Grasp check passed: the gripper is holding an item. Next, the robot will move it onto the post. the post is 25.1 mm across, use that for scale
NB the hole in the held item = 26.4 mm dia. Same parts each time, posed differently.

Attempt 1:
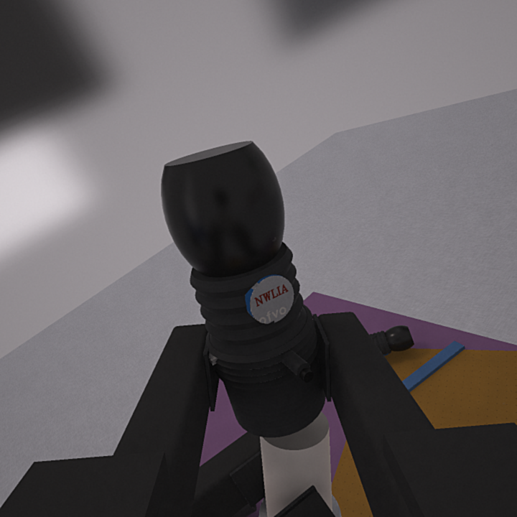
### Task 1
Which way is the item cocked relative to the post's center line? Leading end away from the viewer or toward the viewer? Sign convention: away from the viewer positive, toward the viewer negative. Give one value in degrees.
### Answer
8
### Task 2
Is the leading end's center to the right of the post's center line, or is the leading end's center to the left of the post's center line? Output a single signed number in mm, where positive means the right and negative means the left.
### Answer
-4
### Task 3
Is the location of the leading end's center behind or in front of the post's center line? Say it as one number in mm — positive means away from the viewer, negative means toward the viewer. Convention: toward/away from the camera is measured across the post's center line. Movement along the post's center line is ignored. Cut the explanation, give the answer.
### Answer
-1
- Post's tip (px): (293, 424)

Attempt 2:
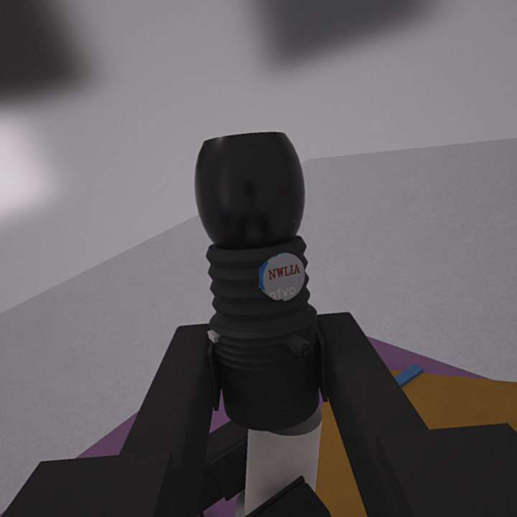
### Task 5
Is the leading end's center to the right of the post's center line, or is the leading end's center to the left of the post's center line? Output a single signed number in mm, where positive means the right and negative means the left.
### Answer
-5
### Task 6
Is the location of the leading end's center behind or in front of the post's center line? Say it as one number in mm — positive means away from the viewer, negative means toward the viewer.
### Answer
-1
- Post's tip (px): (285, 411)

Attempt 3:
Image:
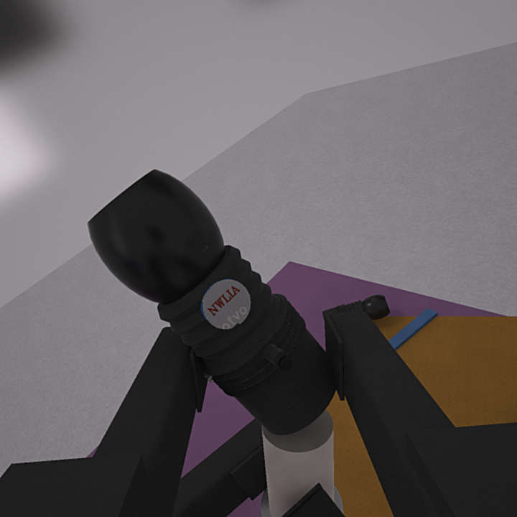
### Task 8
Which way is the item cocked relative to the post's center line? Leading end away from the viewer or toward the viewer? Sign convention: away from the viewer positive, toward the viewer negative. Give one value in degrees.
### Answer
3
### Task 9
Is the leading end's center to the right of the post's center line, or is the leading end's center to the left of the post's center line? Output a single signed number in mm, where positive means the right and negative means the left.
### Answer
1
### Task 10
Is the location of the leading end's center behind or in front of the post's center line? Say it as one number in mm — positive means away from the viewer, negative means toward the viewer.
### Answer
3
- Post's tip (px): (297, 423)

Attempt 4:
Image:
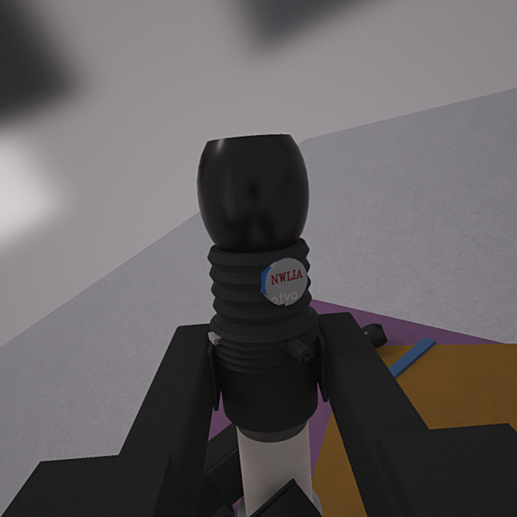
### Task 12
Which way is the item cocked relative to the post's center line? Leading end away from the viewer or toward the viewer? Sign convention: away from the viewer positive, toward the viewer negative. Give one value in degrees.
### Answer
0
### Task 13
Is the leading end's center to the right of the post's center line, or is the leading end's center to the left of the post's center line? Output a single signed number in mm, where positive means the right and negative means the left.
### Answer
0
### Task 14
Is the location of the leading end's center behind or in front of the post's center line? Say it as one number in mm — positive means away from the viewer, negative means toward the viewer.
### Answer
0
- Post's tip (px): (271, 417)

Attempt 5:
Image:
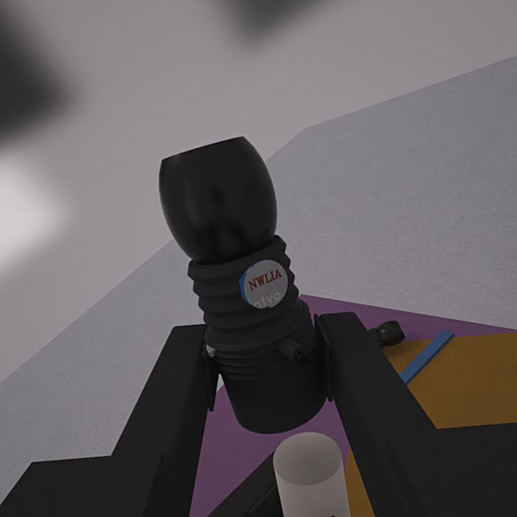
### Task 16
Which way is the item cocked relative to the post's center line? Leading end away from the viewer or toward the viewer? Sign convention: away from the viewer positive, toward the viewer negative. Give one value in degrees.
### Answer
1
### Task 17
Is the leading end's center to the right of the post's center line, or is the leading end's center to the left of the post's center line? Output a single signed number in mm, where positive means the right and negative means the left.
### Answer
-6
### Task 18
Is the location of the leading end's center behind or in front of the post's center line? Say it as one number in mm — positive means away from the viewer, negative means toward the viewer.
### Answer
-1
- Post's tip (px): (306, 456)

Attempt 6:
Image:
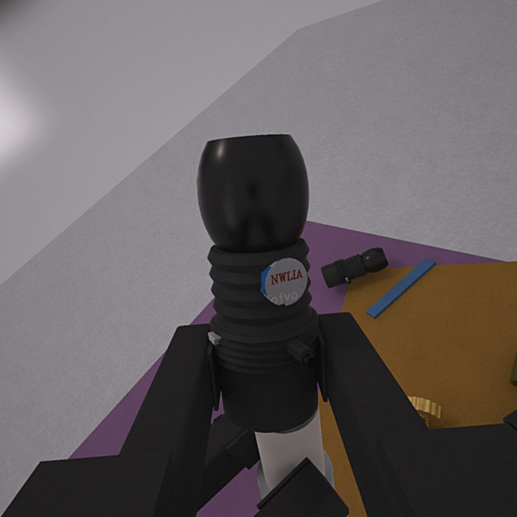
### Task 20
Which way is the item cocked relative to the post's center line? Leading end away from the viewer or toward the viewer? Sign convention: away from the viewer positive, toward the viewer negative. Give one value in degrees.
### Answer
-13
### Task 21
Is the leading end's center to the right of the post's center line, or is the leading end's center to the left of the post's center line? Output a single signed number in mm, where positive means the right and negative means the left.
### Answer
-4
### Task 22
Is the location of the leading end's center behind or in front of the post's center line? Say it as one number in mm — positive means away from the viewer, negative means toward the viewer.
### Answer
-4
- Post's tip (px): (283, 403)

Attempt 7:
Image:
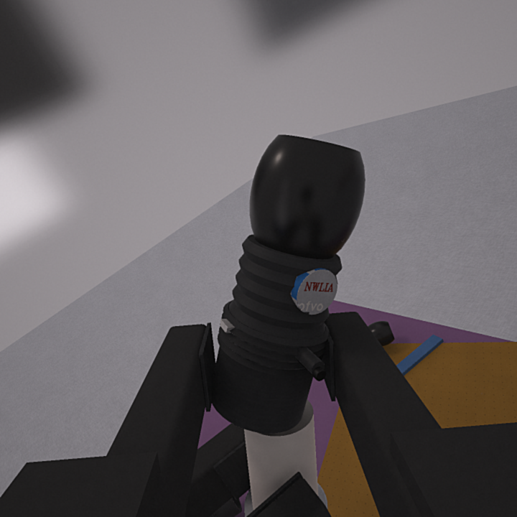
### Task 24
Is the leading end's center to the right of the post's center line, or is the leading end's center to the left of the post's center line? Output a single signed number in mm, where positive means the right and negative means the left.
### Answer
-7
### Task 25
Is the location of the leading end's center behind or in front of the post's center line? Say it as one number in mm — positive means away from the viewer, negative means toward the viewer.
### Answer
-2
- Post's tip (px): (277, 411)

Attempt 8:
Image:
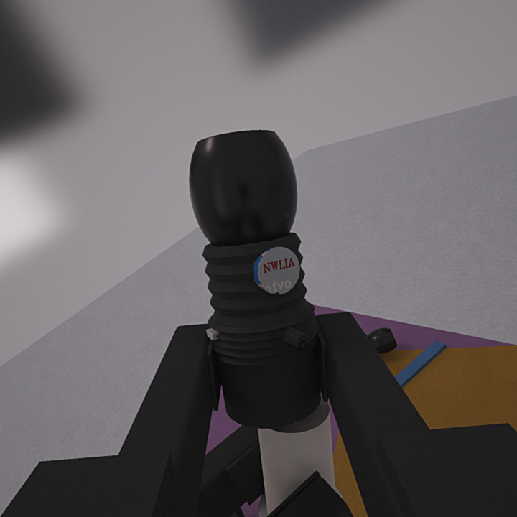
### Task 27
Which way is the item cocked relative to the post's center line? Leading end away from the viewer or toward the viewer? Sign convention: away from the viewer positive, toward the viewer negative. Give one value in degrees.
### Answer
-3
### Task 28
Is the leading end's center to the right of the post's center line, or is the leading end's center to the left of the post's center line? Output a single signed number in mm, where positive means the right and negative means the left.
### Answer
-6
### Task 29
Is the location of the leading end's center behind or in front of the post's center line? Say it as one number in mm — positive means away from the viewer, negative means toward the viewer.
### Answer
0
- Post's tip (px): (292, 408)
